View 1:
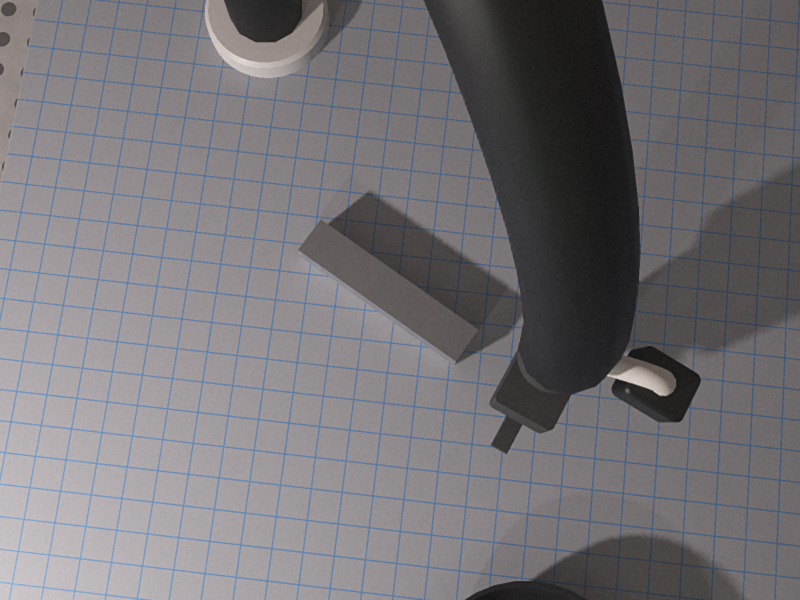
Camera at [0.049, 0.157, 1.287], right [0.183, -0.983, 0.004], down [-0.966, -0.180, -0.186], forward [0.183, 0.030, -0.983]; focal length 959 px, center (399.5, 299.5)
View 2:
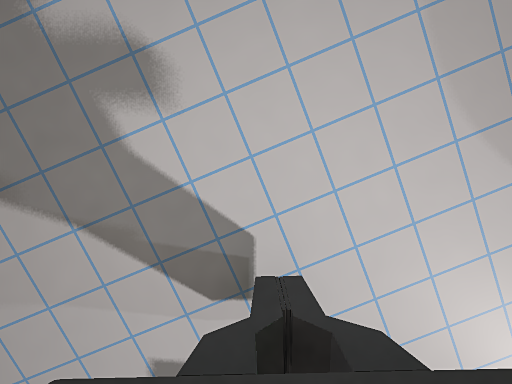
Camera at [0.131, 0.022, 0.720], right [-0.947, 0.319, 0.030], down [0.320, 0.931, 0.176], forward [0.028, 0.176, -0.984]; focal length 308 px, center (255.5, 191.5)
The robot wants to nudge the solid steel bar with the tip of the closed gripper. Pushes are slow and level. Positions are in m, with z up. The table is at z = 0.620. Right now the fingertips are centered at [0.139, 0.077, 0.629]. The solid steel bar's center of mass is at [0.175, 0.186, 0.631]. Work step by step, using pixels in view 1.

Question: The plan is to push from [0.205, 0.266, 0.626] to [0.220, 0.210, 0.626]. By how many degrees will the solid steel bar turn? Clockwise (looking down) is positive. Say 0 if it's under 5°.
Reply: Center of mass: [387, 292]
Path: [284, 233] to [367, 226]
Looking along the push, its line passes 0.050 m left of the center of mass.
Pushing on the left turns it clockwise.
Answer: 22
